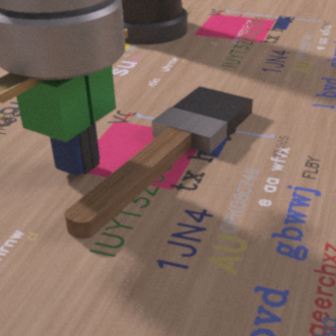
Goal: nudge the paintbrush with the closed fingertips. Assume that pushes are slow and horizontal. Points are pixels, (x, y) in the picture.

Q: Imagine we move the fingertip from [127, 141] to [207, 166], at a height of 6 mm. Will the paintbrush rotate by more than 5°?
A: Yes.
